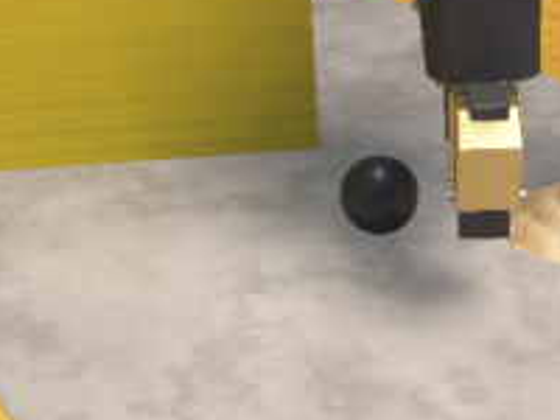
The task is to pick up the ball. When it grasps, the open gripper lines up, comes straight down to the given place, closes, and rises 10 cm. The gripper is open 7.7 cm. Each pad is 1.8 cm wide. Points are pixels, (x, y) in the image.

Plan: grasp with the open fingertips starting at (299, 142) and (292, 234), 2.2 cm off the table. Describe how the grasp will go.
The fingers miss it, and close on air.
